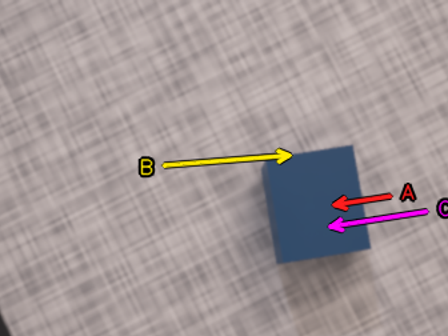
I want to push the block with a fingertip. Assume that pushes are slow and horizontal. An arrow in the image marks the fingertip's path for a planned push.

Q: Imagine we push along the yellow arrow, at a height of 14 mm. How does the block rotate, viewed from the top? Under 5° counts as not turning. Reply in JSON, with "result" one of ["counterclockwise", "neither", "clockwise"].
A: {"result": "clockwise"}
